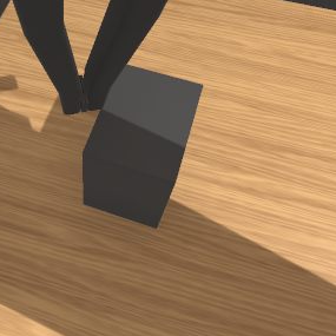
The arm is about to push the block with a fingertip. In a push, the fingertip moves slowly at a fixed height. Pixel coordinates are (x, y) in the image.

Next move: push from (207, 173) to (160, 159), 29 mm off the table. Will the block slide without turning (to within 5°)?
Yes
